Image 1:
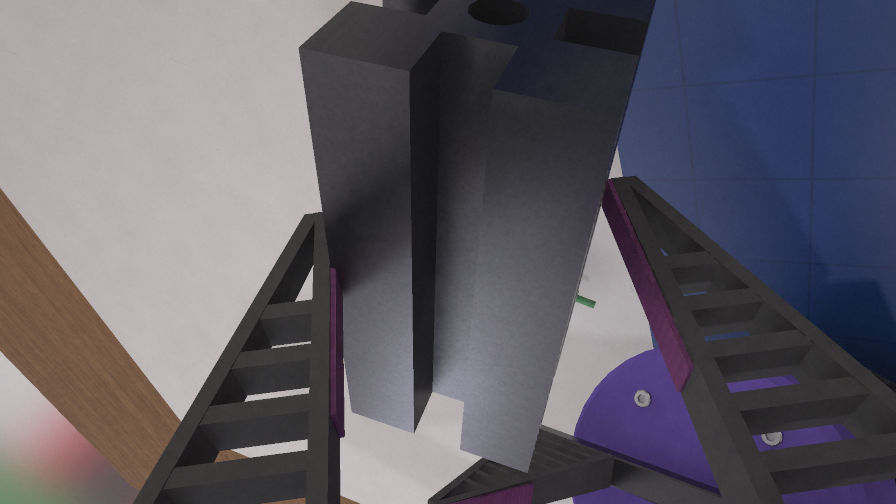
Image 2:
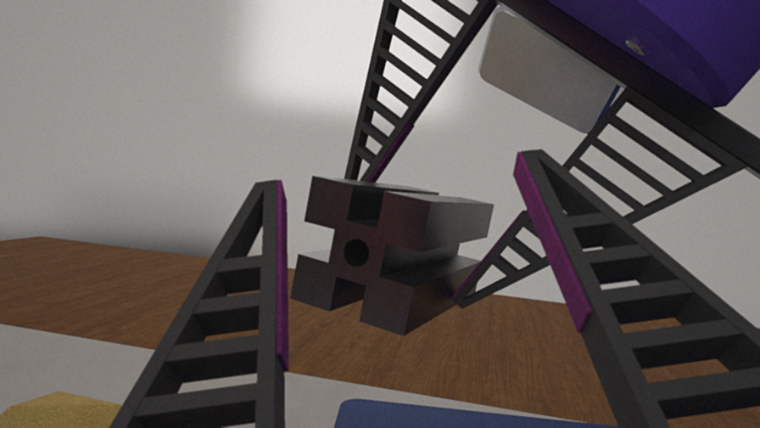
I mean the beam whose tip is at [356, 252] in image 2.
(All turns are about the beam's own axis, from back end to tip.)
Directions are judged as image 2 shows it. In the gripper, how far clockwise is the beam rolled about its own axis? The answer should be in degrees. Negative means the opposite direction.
-26.6
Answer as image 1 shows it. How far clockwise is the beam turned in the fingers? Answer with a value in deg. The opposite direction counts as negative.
26.6
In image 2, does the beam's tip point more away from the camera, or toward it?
toward
